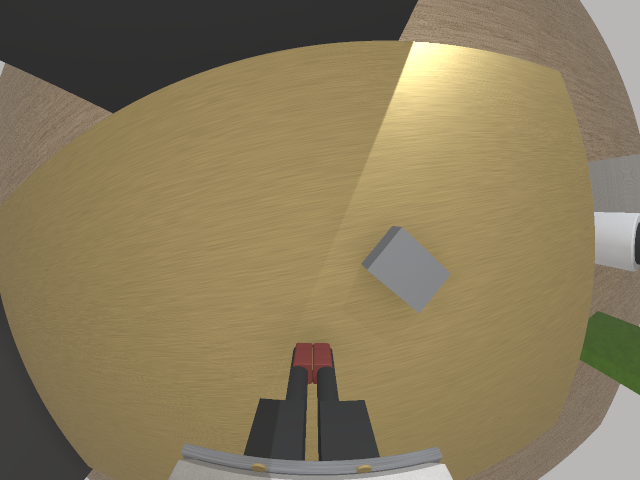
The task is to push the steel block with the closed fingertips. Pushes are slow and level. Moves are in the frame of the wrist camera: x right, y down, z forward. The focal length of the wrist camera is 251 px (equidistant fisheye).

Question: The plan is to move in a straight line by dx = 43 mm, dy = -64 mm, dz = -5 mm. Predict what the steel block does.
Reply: It slides, and turns clockwise by about 40° (seen from above).
